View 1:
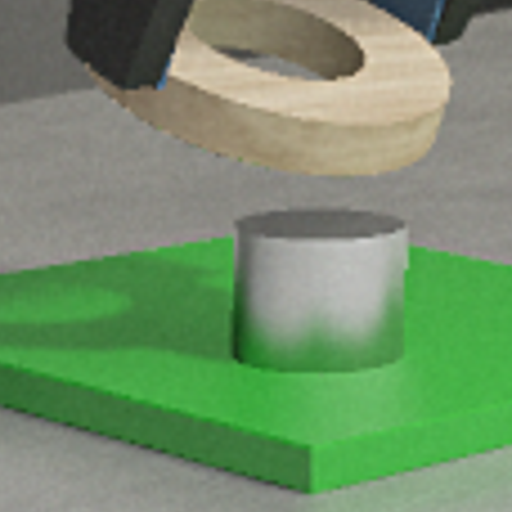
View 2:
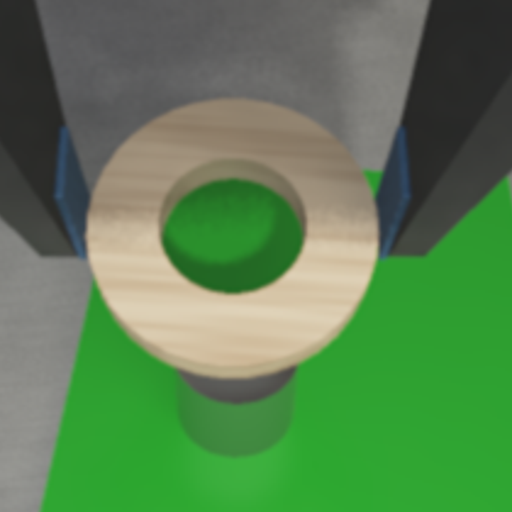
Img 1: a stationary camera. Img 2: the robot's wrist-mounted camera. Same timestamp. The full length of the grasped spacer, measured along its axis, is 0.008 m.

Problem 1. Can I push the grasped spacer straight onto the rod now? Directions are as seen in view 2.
No. Swing the grasped spacer's rear end 21° further from the camera, pivoting on its bottom. Shift the grasped spacer 1 mm to the right and 11 mm nearer to the camera. Then guide it straight on.
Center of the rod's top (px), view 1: [320, 224]
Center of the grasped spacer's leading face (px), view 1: [259, 89]
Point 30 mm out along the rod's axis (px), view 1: [324, 8]
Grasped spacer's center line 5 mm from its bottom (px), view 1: [269, 57]
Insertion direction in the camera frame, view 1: [-0.02, 1.00, 0.05]
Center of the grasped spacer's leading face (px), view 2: [232, 242]
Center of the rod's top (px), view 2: [236, 351]
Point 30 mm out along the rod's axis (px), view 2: [238, 240]
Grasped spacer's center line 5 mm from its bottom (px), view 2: [232, 231]
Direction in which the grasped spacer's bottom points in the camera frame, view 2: [0.00, 0.39, 0.92]
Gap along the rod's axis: 18 mm
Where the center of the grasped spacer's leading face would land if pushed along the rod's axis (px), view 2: [232, 304]
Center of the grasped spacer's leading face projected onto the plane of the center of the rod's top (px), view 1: [257, 214]

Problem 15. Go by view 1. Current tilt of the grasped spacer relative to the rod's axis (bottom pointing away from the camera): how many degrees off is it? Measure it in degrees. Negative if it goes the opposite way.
+15

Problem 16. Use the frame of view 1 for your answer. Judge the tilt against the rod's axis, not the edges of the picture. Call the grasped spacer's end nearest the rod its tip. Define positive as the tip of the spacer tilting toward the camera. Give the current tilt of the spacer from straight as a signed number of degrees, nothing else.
-15

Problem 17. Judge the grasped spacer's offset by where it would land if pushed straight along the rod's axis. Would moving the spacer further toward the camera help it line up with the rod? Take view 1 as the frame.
Yes

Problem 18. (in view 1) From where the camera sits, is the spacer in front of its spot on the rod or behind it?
behind
